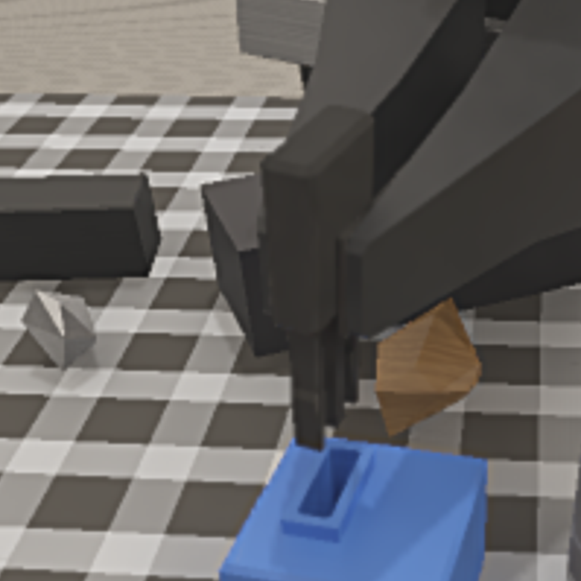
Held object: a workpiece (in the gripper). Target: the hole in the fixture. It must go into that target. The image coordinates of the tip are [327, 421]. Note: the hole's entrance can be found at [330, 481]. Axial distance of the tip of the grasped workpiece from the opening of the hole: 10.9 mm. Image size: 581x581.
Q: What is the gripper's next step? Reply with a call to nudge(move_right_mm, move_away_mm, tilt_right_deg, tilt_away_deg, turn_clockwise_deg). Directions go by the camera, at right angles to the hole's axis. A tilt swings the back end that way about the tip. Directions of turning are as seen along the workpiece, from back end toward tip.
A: nudge(-0.7, -1.6, -4, 1, -6)
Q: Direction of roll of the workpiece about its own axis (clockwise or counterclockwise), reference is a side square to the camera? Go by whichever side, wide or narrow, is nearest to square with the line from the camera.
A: clockwise
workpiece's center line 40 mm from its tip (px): [320, 173]
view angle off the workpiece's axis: 53°
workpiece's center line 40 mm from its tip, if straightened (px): [300, 171]
